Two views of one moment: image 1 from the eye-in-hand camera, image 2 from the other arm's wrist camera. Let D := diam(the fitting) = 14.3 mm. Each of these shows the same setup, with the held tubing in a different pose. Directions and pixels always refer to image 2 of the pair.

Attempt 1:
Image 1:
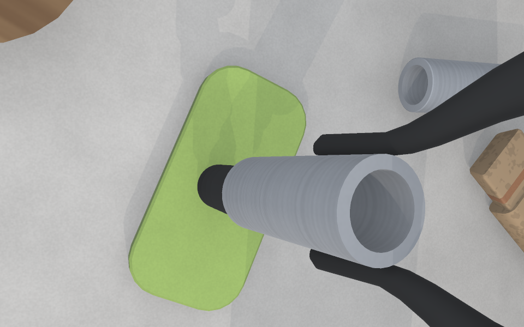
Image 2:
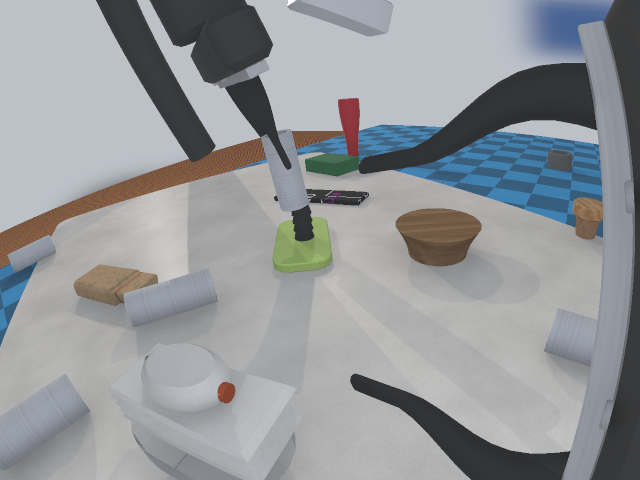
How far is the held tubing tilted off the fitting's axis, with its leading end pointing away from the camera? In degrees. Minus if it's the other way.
+3

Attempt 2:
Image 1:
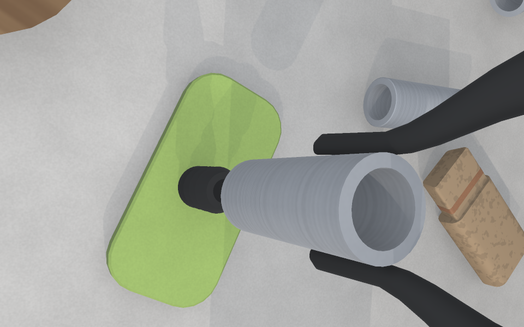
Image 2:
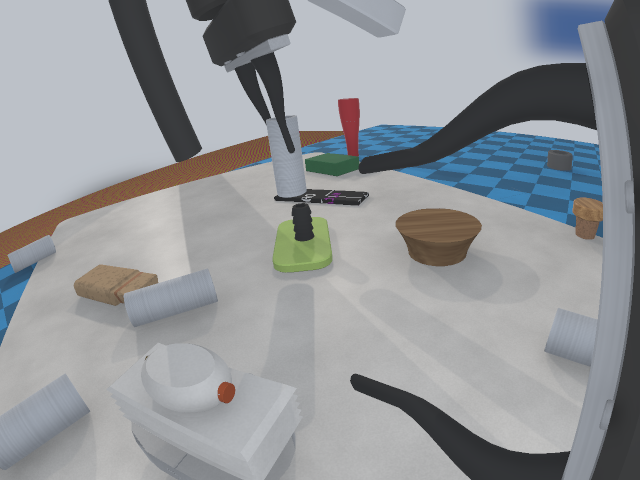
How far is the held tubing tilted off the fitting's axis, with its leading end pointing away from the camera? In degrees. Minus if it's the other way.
+1
